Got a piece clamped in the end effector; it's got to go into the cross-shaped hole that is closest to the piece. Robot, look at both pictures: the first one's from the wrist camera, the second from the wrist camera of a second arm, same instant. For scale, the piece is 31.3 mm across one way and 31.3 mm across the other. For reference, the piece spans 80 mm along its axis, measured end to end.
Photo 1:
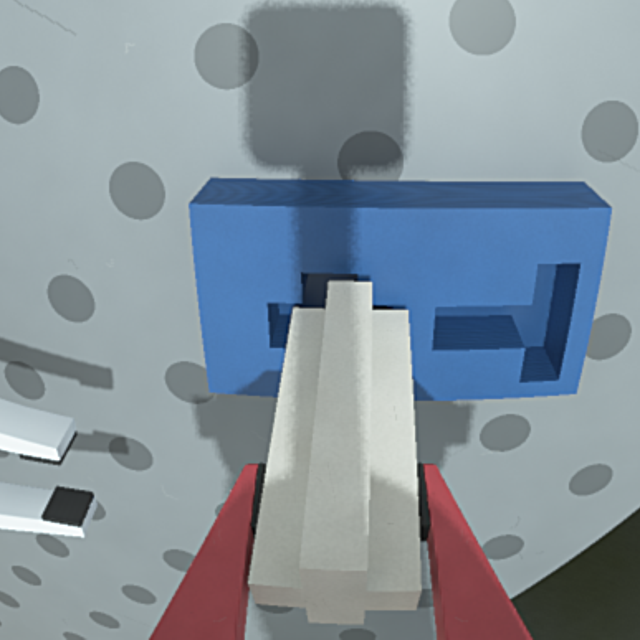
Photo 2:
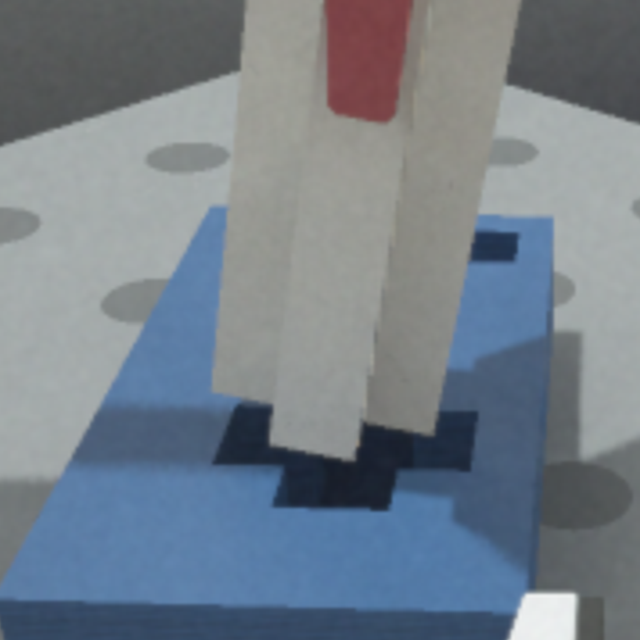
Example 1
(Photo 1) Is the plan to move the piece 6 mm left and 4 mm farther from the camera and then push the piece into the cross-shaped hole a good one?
No. Swing the piece's back end 12 deg closer to the camera, pivoting on its leading end. Then make that move, and guide it straight in.
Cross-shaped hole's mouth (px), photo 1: (330, 327)
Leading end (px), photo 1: (350, 324)
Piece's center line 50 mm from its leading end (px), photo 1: (342, 475)
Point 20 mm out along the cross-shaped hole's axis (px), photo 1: (325, 367)
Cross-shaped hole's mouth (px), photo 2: (349, 437)
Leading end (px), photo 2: (329, 393)
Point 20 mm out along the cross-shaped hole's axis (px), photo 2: (339, 312)
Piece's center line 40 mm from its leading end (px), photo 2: (367, 134)
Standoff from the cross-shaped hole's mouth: 4 mm
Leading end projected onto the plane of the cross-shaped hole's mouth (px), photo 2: (331, 414)
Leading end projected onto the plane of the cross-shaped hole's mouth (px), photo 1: (350, 318)
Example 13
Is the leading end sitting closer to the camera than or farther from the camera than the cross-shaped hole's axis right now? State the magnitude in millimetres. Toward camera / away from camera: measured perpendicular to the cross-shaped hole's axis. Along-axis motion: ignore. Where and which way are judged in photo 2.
Farther, 7 mm
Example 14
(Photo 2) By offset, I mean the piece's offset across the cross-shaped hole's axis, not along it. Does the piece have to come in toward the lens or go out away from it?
in
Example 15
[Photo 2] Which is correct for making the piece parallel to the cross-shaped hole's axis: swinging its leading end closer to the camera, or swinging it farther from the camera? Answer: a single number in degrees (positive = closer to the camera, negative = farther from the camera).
2
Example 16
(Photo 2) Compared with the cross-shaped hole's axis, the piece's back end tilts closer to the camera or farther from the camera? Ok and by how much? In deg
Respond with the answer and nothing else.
Closer, 2 deg
